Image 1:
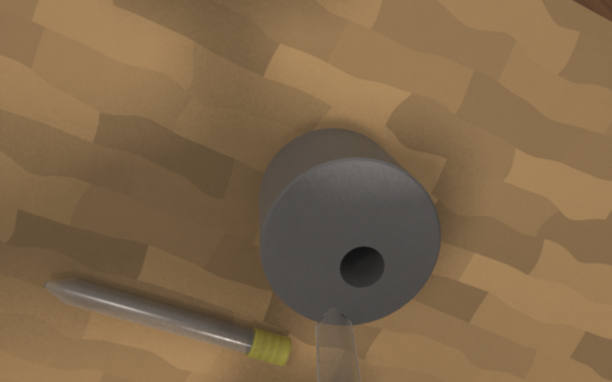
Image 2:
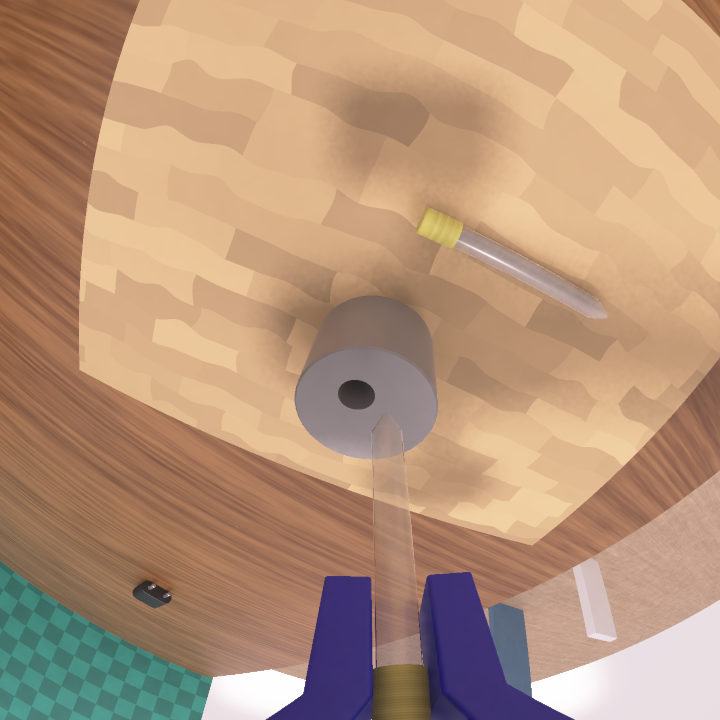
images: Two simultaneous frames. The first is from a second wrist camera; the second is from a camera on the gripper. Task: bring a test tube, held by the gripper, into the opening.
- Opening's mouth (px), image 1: (362, 267)
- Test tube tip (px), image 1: (332, 312)
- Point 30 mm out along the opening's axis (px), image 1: (389, 328)
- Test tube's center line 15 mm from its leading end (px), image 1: (335, 346)
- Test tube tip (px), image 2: (385, 415)
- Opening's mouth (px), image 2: (356, 395)
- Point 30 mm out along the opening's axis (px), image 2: (344, 459)
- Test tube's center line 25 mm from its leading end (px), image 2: (389, 480)
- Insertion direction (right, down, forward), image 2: [0.10, -0.53, 0.84]
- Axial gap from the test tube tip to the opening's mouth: 15 mm
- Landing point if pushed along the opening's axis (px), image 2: (388, 386)
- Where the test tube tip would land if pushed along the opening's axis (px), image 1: (324, 283)
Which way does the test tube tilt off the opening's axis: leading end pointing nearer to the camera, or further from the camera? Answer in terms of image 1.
Further
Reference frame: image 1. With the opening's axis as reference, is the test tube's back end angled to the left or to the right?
Left
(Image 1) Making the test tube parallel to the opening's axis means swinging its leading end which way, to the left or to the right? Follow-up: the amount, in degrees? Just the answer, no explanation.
4.8 degrees left
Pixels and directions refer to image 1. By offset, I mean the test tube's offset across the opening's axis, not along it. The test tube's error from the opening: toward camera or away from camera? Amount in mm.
Away from camera, 1 mm.
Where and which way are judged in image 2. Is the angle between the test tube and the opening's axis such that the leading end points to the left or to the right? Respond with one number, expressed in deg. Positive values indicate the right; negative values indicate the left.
-5.7
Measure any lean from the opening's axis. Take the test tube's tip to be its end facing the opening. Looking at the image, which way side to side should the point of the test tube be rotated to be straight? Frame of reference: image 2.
Right
